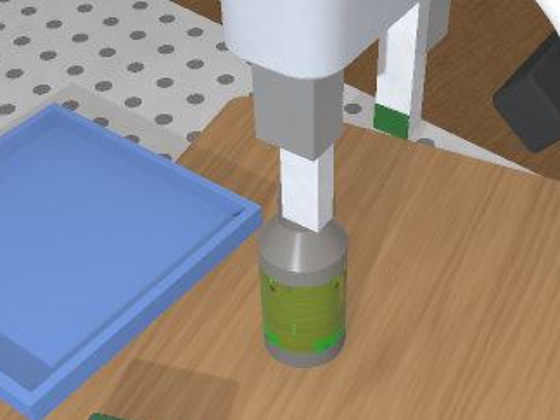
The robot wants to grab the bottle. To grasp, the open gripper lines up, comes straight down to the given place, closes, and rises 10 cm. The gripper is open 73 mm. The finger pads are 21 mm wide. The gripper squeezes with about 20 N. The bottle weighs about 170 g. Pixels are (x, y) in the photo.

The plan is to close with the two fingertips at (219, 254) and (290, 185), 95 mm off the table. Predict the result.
It slips out as the fingers close.
